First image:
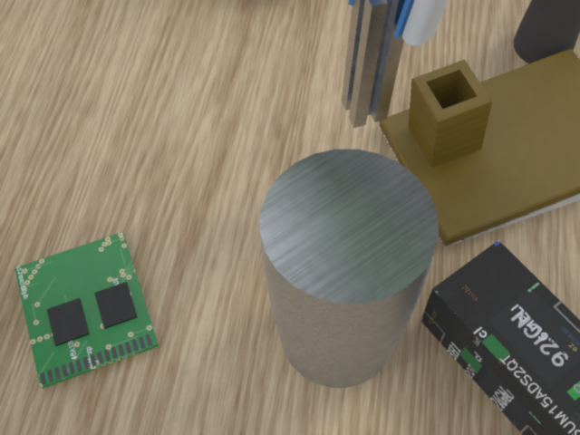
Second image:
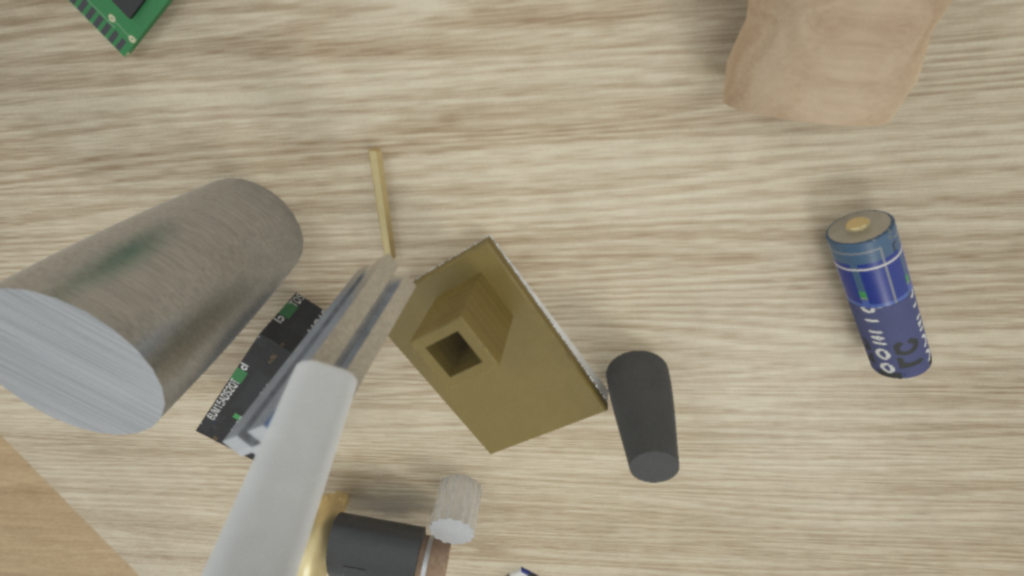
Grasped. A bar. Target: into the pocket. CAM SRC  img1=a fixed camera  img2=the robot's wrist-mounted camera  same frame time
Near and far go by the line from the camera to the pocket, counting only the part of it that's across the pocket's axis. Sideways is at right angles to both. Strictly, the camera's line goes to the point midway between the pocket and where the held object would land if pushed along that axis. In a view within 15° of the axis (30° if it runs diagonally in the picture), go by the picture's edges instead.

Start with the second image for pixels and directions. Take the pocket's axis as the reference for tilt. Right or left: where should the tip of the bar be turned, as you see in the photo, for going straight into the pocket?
right
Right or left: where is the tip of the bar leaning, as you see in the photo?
left
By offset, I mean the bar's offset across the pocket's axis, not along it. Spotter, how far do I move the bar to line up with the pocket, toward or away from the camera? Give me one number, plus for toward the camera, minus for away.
-12.8 mm
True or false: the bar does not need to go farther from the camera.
False
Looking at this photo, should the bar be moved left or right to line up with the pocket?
It should be moved right.
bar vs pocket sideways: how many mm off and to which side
23.6 mm, left
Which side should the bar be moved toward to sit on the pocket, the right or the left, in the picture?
right
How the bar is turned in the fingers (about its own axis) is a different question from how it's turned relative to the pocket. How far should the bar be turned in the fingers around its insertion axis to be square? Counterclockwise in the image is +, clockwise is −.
28°
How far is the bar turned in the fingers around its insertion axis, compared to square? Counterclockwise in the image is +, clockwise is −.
-28°
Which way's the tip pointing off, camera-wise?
Toward the camera.
